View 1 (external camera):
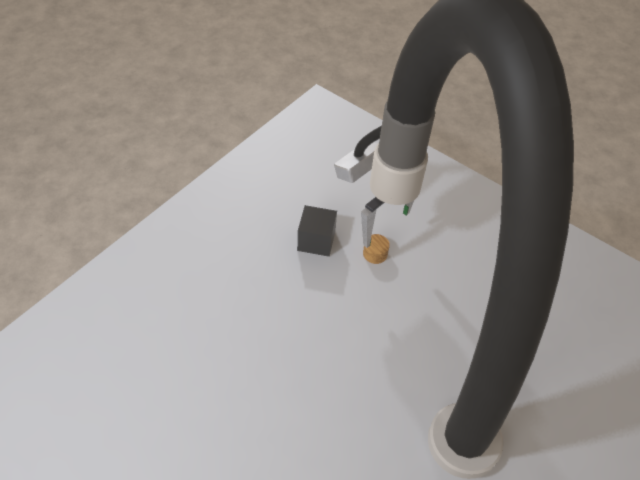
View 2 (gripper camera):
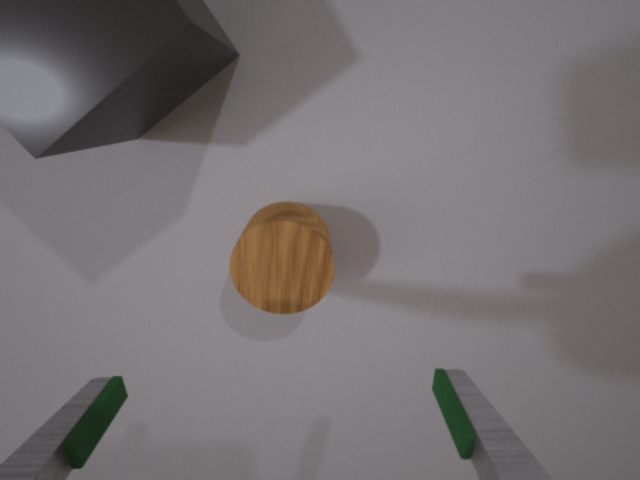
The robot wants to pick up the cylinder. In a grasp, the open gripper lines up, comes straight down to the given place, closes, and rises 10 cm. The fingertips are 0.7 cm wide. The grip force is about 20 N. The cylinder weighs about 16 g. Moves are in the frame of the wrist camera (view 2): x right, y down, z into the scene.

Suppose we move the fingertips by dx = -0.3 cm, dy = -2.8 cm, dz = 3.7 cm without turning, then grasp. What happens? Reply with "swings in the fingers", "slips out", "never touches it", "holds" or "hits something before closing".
holds
